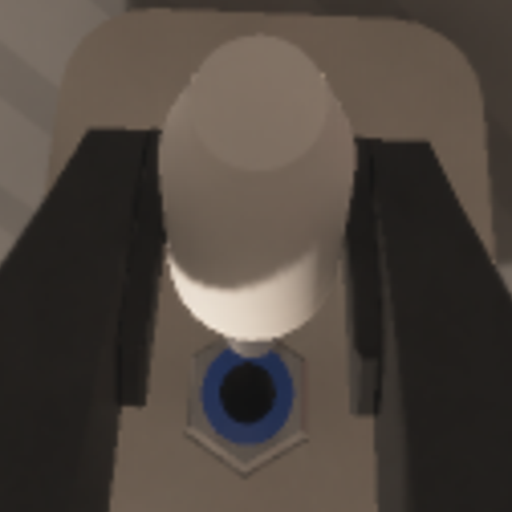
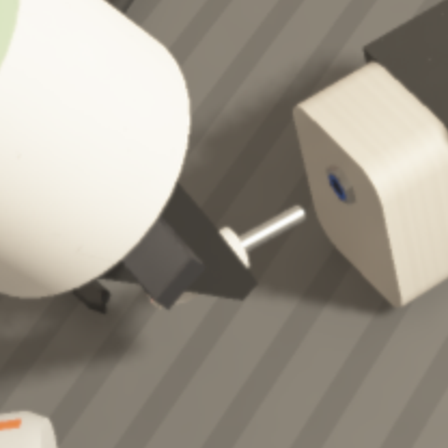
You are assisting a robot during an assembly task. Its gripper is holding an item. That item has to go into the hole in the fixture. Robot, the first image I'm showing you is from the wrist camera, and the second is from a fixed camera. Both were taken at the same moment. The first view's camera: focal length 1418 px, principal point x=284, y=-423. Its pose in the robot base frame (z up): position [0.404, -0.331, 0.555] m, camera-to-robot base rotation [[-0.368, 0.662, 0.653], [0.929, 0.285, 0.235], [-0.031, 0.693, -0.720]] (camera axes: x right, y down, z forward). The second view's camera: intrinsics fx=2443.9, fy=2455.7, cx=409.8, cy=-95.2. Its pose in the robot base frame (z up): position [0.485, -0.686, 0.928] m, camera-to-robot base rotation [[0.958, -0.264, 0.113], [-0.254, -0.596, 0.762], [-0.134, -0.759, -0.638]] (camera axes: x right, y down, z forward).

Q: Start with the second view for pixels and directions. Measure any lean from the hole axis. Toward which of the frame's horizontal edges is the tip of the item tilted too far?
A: Toward the bottom edge
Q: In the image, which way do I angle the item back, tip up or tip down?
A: Tip up
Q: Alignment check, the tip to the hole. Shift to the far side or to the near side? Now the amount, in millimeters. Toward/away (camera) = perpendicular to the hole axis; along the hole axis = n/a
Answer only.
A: 1 mm to the near side
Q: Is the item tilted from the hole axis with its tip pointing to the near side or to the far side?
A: Far side
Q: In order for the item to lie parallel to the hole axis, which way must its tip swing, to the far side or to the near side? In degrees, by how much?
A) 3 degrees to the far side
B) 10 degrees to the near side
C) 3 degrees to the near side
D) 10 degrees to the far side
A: C
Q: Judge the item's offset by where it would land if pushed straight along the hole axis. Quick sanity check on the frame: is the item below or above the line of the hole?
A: Below
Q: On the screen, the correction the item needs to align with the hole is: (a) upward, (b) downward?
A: (a) upward
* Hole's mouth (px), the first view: x=247, y=393
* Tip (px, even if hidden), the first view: x=252, y=329
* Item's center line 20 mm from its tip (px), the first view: x=255, y=234
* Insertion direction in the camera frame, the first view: [-0.03, 0.72, 0.69]
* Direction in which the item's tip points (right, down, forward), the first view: [-0.02, 0.68, 0.74]
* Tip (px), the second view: x=302, y=211
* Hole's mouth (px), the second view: x=337, y=187
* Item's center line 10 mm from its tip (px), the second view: x=265, y=232
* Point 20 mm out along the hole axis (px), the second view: x=264, y=230
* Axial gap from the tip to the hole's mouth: 10 mm
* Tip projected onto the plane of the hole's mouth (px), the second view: x=337, y=190
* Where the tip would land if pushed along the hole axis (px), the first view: x=250, y=374
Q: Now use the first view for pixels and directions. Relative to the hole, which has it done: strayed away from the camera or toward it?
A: away
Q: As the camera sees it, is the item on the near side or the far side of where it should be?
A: the far side
